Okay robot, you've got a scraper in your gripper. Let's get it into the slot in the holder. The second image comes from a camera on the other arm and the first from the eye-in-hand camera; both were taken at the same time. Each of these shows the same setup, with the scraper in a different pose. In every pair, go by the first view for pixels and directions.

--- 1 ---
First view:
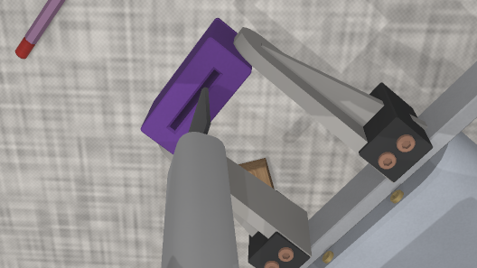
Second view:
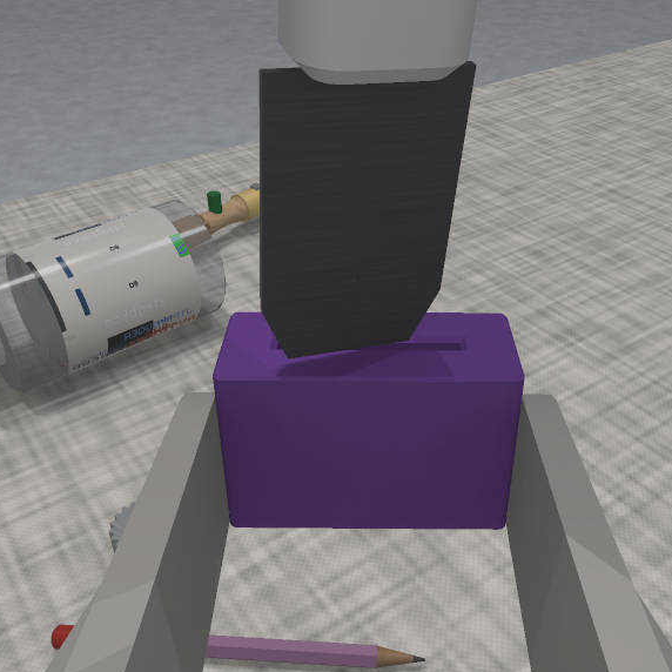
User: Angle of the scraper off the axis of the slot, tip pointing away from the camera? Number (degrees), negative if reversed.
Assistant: 2

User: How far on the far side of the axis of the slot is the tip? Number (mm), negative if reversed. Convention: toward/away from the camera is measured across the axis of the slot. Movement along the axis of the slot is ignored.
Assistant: 3.3
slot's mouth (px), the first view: [193, 101]
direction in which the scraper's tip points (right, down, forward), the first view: [0.00, -0.55, 0.83]

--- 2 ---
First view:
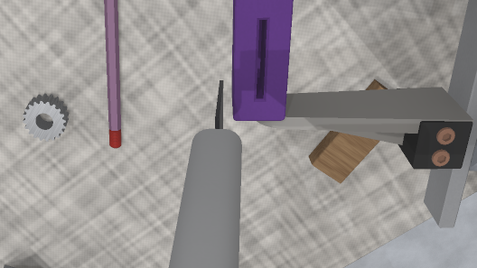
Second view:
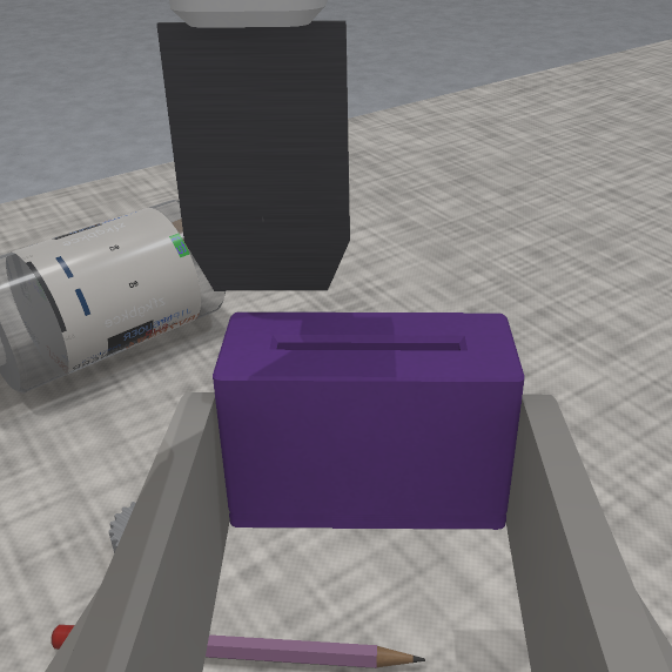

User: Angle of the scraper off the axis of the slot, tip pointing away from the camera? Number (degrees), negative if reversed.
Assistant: 0

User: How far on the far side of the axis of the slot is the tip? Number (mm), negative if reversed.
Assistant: 13.0
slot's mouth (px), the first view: [261, 61]
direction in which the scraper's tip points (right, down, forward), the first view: [0.08, -0.57, 0.82]

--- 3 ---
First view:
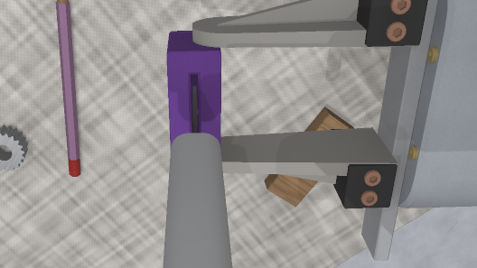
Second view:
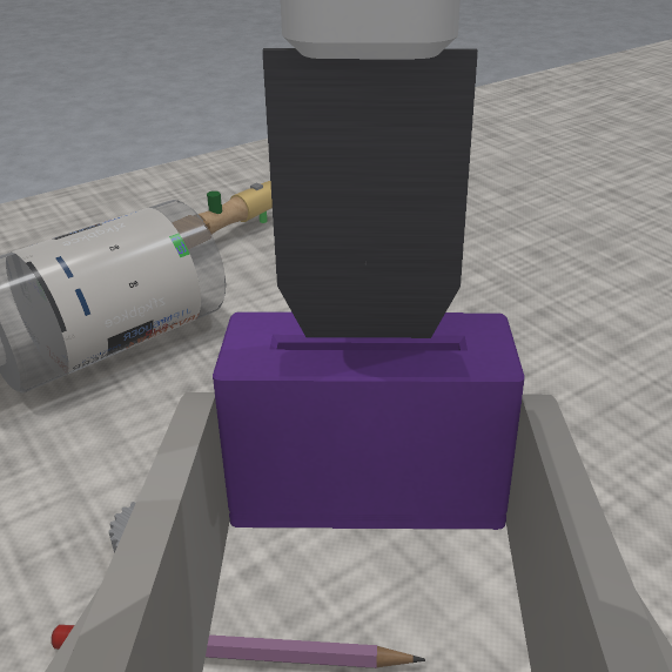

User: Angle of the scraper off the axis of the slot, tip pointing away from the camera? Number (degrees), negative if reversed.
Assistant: 0

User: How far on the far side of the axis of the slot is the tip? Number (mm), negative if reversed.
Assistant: 0.0
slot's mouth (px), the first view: [194, 112]
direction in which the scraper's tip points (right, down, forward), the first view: [0.00, -0.55, 0.83]

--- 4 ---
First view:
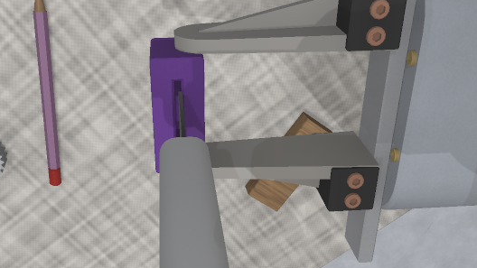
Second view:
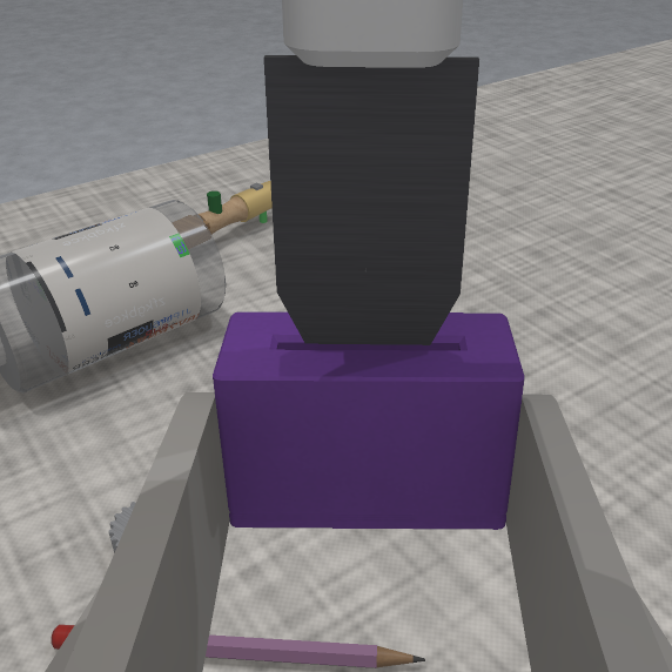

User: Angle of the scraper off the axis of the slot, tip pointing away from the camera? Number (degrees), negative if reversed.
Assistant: 0

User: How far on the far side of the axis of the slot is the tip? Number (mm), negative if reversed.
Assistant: 0.1
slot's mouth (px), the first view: [178, 118]
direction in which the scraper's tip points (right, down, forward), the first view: [-0.04, -0.54, 0.84]
